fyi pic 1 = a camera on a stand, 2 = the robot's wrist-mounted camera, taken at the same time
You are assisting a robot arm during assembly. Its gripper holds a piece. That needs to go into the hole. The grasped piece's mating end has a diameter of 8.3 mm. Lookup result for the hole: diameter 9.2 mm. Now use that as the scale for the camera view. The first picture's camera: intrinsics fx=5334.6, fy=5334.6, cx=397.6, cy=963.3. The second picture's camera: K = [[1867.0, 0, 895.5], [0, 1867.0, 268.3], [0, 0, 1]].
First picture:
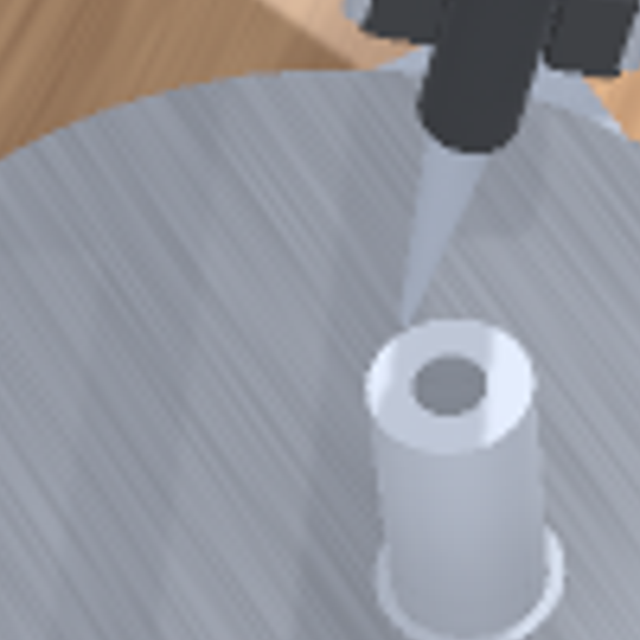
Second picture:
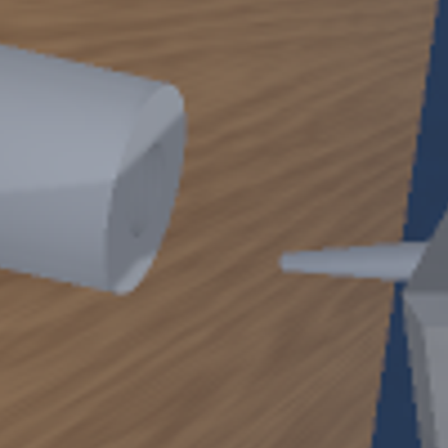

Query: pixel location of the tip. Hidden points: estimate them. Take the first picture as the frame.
(405, 319)
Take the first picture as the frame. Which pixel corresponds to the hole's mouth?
(449, 385)
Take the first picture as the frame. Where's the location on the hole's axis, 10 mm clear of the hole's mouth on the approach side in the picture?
(444, 335)
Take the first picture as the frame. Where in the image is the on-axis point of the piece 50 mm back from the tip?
(486, 54)
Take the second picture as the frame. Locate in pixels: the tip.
(283, 261)
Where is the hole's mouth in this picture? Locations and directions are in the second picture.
(147, 189)
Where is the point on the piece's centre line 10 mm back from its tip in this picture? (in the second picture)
(387, 261)
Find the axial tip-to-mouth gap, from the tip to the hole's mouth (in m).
0.0132 m
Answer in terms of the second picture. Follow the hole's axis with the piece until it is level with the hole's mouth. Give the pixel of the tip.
(144, 230)
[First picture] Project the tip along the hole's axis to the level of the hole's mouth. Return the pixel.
(412, 386)
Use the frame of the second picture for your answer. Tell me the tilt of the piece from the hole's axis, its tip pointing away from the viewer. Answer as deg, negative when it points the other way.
7
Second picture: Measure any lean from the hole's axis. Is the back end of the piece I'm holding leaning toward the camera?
Yes.
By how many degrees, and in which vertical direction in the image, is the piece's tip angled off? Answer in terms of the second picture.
13° down
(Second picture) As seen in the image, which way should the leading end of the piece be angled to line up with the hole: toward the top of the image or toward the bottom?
top
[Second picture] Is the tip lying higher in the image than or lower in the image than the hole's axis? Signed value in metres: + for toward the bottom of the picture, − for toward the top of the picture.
0.0038
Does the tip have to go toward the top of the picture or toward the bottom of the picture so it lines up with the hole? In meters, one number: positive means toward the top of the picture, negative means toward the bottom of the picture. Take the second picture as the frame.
0.0038
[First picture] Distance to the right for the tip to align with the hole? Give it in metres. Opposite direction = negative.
0.0045
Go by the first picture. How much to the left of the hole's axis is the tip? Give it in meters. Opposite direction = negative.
0.0045
